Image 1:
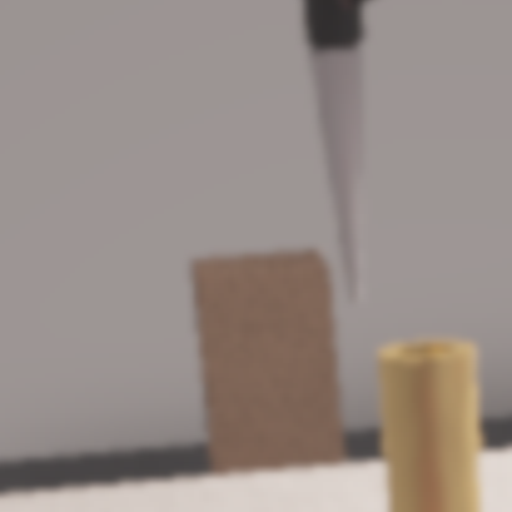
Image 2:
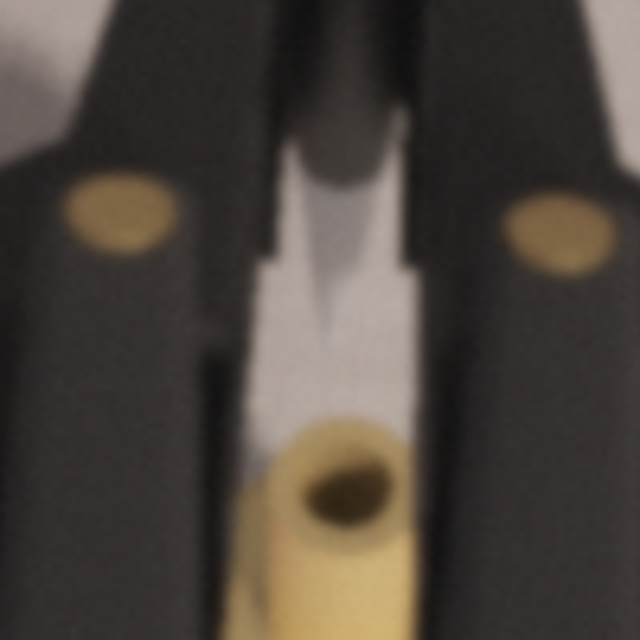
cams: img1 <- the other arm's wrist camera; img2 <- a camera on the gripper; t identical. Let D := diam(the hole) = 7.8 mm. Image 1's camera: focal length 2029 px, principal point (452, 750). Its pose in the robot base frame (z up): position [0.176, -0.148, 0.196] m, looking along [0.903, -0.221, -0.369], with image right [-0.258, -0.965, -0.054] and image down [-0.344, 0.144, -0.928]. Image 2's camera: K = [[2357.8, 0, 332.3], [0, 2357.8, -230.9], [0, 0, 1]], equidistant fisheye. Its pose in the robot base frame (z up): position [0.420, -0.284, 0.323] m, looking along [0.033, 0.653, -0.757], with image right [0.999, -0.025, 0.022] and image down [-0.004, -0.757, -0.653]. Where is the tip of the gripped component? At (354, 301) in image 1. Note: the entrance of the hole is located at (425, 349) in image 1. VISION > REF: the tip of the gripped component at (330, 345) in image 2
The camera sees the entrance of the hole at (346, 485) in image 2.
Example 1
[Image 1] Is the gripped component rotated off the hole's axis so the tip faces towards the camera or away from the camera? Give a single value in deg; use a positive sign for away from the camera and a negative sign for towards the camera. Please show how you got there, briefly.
If it were straight, the gripped component would be seen about 81° from end-on
It's seen about 81° from end-on
Its rear end leans 81 - 81 = 0°
So: 0
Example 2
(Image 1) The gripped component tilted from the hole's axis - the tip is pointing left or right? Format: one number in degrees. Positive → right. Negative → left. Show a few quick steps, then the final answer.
Tip at (354, 301)
30 mm back along its center line: (335, 46)
If it were straight, that would be at (335, 46)
The difference has a component of 0.2 px left
At about 8.42 px/mm, that's 0.2 / 8.42 = 0.0 mm
Its rear end leans asin(0.0 / 30) = 0° that way
So: 0
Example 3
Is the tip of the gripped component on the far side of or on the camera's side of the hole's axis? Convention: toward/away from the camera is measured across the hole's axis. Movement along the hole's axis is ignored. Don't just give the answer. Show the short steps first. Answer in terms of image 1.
Image 1: tip at (354, 301), hole at (425, 349)
Image 2: tip at (330, 345), hole at (346, 485)
Let g be the gap along the axis, d the offset away from image 1's camera, and s the offset to the right in image 1
s ≈ -8.6 mm
In image 1 it looks 6.4 mm out along the axis: 0.98 g + 0.18 d = 6.4
In image 2 it looks -2.0 mm across the axis (right is positive): 0.99 d - 0.13 s = -2.0
Solving: g = 7.1 mm, d = -3.1 mm
So: camera's side
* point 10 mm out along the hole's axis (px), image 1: (420, 269)
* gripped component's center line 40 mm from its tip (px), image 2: (347, 65)
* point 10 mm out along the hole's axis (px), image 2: (349, 433)
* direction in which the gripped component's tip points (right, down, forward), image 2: [-0.03, 0.65, 0.76]
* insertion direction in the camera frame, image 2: [-0.02, 0.65, 0.76]
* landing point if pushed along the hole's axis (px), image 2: (328, 384)
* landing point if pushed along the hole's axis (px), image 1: (358, 358)
